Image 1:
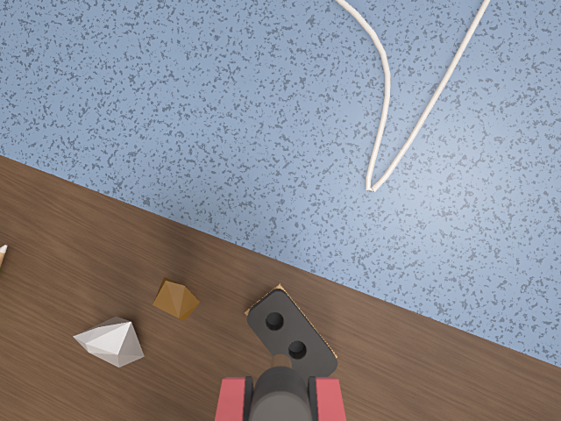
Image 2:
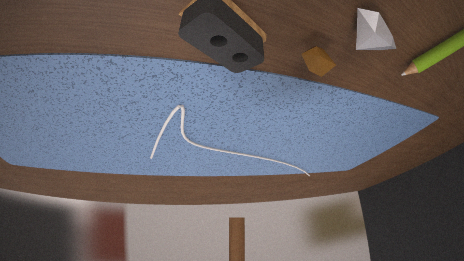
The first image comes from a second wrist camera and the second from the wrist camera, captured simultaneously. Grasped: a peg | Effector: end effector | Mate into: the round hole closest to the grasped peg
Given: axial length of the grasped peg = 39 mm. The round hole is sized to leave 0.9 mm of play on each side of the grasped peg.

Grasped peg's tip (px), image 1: [280, 365]
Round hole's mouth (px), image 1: [274, 321]
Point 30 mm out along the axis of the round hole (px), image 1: [275, 334]
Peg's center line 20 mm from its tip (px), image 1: [280, 390]
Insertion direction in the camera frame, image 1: [-0.02, 0.08, 1.00]
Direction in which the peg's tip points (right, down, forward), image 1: [0.00, 0.07, 1.00]
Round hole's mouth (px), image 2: [240, 58]
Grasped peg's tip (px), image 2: [236, 217]
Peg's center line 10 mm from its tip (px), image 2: [236, 241]
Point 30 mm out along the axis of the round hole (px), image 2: [240, 109]
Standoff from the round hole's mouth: 77.7 mm
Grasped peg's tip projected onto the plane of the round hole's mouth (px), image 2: [237, 59]
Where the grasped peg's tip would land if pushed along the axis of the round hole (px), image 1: [277, 318]
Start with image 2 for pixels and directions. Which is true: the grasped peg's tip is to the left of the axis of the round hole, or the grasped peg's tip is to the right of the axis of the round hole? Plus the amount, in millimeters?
1.3 mm left
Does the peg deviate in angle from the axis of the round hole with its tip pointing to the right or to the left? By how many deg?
1° left
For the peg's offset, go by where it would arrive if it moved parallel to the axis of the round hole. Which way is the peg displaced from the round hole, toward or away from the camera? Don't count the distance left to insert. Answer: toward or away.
away
